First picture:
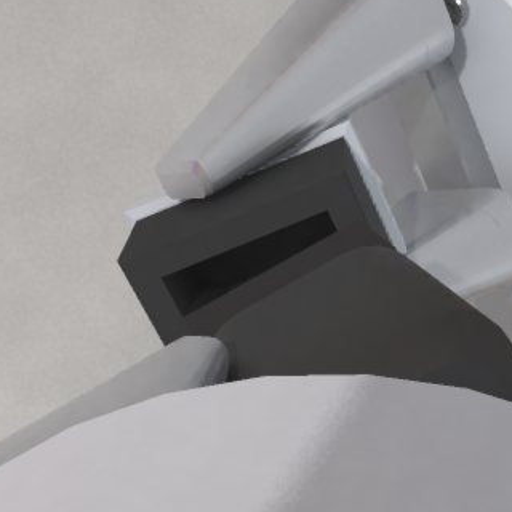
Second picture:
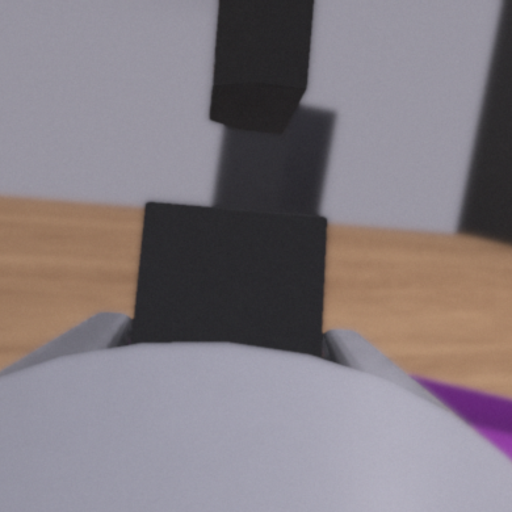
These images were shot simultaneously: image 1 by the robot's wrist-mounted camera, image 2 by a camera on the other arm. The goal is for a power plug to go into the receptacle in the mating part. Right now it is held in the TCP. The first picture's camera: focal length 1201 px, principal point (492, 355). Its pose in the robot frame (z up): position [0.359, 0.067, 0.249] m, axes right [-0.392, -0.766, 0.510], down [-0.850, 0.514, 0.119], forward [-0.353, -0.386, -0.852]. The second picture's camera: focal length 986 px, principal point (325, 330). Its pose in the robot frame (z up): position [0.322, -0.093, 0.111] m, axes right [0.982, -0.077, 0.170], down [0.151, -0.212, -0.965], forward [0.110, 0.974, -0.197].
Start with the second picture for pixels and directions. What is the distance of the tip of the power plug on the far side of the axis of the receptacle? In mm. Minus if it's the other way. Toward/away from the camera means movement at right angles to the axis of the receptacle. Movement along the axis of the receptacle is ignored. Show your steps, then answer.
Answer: The second picture: leading end at (252, 110), receptacle at (233, 260)
The first picture: leading end at (291, 301), receptacle at (260, 277)
Let g be the gap along the axis, d the offset away from the second picture's camera, and s the offset to the right in the second picture
s ≈ 1.0 mm
In the second picture it looks 17.7 mm out along the axis: 0.94 g - 0.34 d = 17.7
In the first picture it looks 4.1 mm across the axis (right is positive): -0.83 d - 0.56 s = 4.1
Solving: g = 16.8 mm, d = -5.6 mm
Final answer: -5.6

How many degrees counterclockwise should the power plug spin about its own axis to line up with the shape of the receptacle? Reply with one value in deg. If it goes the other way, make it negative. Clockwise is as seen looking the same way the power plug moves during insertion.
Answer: -3

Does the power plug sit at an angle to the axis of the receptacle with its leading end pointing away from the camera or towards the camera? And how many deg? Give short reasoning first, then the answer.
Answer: Leading end at (252, 110)
10 mm back along its center line: (259, 26)
If it were straight, that would be at (258, 36)
The difference has a component of 12.3 px towards the camera
At about 4.72 px/mm, that's 12.3 / 4.72 = 2.6 mm
Its rear end leans asin(2.6 / 10) = 15° that way, so its leading end points away from the camera
Final answer: 15° away
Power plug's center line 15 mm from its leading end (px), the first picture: (319, 336)
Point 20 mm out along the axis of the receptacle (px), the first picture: (250, 335)
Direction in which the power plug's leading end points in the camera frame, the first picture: [-0.35, -0.29, 0.89]
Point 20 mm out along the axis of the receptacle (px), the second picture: (244, 108)
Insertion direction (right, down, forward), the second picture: [-0.04, 0.96, -0.28]
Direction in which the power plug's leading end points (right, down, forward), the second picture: [-0.08, 1.00, -0.02]
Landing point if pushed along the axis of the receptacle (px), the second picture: (243, 244)
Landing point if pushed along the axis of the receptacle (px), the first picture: (295, 255)

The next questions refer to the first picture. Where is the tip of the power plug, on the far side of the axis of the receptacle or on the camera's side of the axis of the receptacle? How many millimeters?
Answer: 3.7 mm to the camera's side

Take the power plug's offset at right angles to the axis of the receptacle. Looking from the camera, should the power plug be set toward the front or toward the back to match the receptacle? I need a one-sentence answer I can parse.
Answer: It should be set toward the back.

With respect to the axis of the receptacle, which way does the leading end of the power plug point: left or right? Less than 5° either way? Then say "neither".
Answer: Left
